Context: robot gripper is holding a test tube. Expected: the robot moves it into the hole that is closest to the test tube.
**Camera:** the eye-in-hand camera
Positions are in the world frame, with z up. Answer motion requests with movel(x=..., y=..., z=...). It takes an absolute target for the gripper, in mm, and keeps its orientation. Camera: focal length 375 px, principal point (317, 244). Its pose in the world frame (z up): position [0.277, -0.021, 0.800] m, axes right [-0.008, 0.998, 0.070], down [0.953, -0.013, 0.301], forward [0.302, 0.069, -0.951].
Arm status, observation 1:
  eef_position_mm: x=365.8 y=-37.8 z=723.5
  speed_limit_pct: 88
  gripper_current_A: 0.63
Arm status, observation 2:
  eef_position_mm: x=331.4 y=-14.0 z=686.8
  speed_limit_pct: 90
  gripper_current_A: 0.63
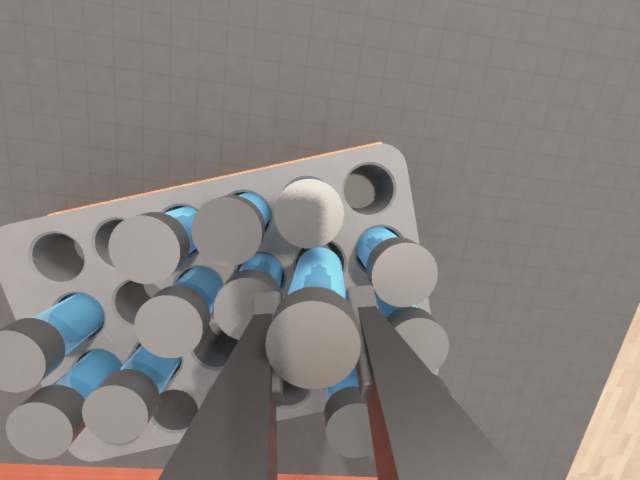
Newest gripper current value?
0.63 A
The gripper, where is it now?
x=331.4 y=-14.0 z=686.8
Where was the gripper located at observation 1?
x=365.8 y=-37.8 z=723.5
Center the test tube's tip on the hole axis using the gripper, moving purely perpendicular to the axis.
movel(x=331.2, y=-13.2, z=686.8)
